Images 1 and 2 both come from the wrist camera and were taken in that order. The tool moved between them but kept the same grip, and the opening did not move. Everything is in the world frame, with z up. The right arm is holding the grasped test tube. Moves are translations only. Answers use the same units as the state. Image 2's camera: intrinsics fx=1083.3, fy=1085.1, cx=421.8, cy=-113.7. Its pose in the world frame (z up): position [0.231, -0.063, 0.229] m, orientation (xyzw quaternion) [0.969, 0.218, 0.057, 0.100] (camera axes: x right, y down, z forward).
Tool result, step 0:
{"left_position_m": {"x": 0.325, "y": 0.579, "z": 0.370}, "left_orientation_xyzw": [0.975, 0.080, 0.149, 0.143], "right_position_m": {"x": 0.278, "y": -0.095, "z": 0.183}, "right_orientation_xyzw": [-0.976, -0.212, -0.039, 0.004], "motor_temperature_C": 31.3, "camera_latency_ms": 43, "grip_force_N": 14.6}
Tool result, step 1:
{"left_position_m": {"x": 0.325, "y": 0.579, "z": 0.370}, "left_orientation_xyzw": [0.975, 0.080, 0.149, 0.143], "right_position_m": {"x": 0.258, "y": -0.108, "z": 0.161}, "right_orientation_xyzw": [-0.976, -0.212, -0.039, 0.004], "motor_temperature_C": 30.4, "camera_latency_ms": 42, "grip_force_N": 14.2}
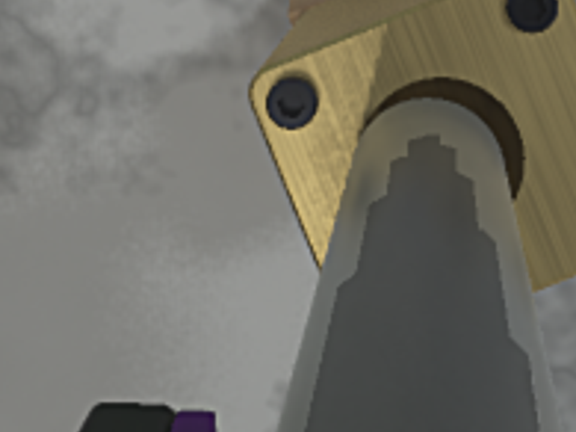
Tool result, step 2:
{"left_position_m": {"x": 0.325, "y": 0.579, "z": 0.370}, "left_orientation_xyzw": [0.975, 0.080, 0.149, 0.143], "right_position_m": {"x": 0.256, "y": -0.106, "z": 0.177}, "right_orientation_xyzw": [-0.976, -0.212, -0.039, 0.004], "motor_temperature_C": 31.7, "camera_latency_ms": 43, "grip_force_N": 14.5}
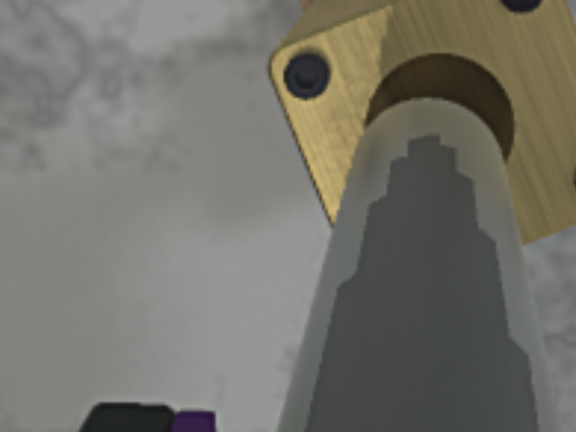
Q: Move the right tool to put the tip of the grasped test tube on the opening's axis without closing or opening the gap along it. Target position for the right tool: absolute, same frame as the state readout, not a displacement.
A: {"x": 0.257, "y": -0.104, "z": 0.177}
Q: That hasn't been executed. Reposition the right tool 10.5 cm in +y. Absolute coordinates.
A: {"x": 0.256, "y": -0.001, "z": 0.177}
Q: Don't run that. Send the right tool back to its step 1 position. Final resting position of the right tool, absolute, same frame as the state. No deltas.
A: {"x": 0.258, "y": -0.108, "z": 0.161}
